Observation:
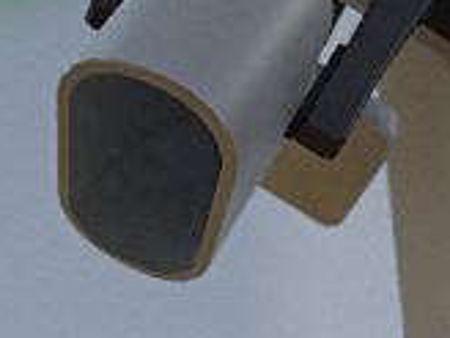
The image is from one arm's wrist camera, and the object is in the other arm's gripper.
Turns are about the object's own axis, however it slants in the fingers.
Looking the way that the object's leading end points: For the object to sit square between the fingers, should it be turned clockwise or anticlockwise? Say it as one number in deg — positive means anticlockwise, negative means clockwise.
+7.9
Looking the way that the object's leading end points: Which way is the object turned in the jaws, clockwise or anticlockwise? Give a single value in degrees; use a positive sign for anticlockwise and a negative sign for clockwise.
-7.9
